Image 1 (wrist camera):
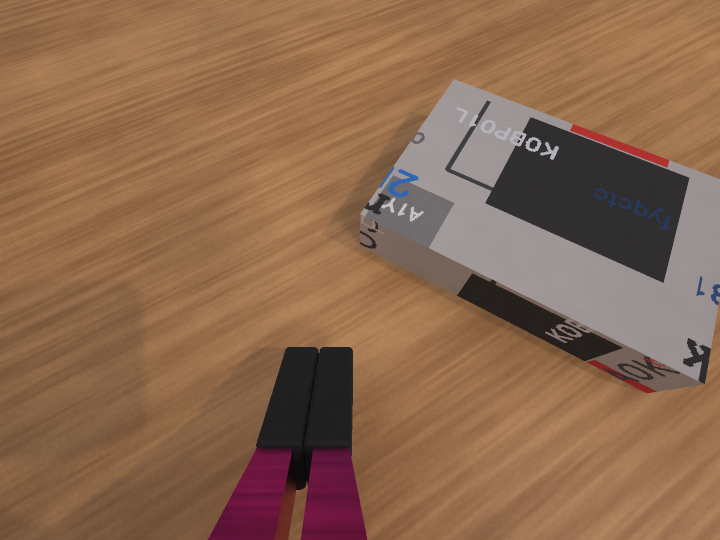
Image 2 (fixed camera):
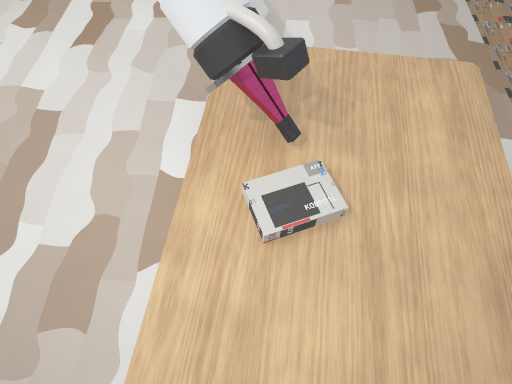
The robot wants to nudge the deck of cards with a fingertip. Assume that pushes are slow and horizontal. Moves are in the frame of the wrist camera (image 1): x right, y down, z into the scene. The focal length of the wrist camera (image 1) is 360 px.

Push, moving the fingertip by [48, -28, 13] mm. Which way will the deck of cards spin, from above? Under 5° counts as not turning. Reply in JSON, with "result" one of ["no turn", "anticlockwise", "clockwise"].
{"result": "no turn"}

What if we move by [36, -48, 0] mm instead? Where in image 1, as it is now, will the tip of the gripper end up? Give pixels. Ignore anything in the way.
[473, 161]

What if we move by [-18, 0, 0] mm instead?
[241, 366]

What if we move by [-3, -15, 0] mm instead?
[307, 301]

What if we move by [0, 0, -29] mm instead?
[300, 417]
